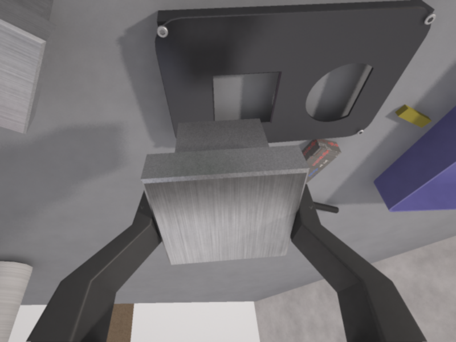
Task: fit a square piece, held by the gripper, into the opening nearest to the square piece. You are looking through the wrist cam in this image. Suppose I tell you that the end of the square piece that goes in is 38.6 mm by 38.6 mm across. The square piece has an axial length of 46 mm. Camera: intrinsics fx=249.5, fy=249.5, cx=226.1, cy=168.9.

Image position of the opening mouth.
(244, 102)
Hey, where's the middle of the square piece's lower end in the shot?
(220, 152)
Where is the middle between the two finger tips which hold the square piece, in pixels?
(226, 195)
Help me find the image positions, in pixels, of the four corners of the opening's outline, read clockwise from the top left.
(213, 77), (279, 73), (270, 122), (215, 126)
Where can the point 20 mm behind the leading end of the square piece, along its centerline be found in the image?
(223, 179)
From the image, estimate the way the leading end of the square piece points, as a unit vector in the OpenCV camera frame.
[-0.08, -0.66, 0.74]
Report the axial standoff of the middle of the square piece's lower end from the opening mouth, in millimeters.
42.2
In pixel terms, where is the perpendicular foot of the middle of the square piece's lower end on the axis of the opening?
(256, 152)
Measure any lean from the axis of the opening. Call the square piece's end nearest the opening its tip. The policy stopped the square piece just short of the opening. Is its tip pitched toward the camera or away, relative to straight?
Its tip is pitched away from the camera.
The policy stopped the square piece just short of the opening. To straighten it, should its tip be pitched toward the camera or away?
Its tip should be pitched toward the camera.
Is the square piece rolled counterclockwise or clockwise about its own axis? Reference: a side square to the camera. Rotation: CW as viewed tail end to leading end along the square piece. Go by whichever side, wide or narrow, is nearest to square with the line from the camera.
clockwise
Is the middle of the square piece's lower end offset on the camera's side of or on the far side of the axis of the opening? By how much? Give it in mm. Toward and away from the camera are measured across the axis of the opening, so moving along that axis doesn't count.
5.4 mm to the camera's side
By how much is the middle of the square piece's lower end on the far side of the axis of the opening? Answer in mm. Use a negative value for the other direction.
-5.4
